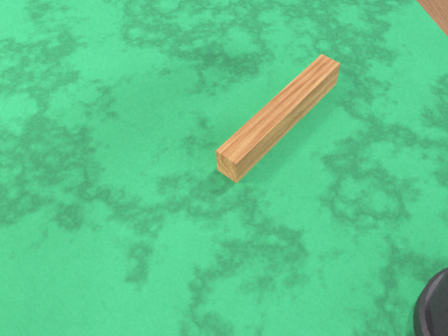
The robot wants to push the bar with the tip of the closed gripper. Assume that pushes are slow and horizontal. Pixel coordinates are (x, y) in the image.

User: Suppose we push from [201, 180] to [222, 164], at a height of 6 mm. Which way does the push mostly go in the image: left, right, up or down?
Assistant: right

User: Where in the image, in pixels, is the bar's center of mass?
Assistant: [282, 113]

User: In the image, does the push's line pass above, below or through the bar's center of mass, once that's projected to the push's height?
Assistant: Through it

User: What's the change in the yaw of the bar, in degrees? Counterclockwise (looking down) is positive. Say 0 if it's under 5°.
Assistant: 0
